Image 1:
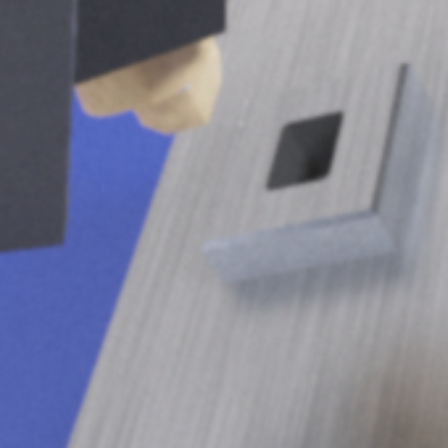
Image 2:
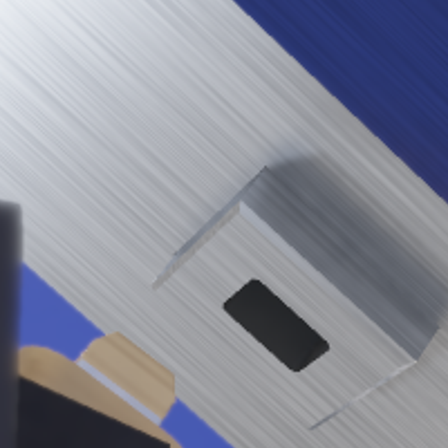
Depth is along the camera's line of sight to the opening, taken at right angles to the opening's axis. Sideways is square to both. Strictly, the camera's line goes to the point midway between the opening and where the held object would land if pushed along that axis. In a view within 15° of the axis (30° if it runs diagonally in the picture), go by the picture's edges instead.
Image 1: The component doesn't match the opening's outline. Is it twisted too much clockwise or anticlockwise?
anticlockwise
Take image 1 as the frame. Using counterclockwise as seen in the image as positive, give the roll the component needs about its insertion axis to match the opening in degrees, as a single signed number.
-3
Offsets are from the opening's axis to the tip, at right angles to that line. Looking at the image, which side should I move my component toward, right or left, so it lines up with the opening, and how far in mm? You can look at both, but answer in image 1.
Right, 4.4 mm
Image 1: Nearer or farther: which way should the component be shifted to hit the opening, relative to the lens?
Farther
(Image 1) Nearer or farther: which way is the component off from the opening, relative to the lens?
Nearer
